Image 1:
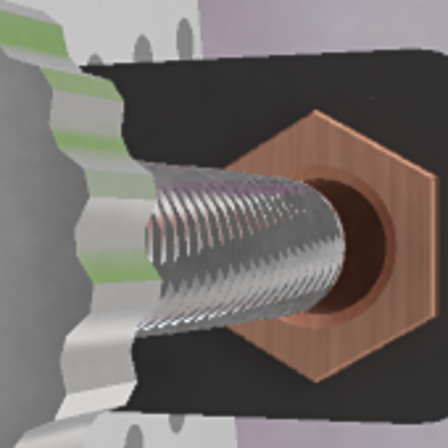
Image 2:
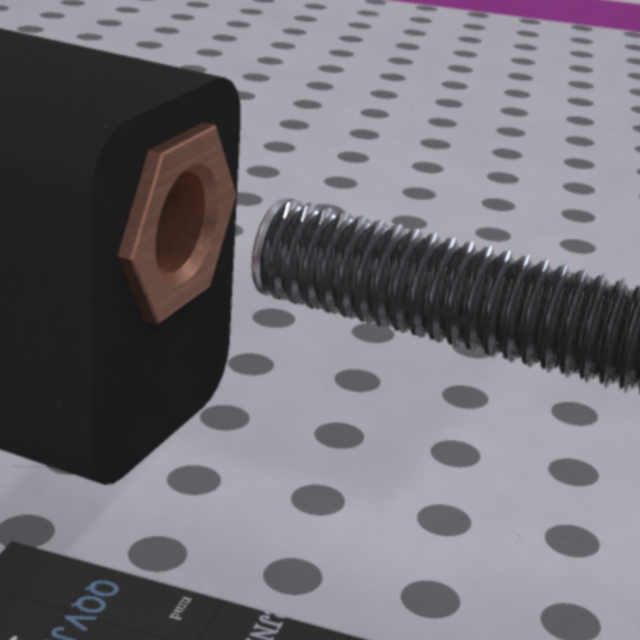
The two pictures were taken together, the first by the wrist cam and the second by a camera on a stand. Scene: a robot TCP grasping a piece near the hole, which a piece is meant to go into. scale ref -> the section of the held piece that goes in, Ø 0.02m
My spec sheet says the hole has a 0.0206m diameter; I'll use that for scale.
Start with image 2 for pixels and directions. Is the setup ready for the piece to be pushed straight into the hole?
Yes. It's lined up and straight, so slide it straight in.
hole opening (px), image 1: (314,246)
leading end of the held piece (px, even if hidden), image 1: (278,246)
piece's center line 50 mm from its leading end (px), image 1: (146,248)
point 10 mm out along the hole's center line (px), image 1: (295,246)
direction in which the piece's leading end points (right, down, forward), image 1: [0.43, -0.01, 0.90]
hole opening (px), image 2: (188,224)
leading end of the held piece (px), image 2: (272,245)
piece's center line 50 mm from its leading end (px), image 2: (520,309)
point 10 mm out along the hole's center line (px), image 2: (233,236)
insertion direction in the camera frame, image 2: [-0.92, -0.25, 0.31]
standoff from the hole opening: 18.7 mm
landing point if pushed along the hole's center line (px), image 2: (188,223)
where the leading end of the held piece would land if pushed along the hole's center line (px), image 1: (316,246)
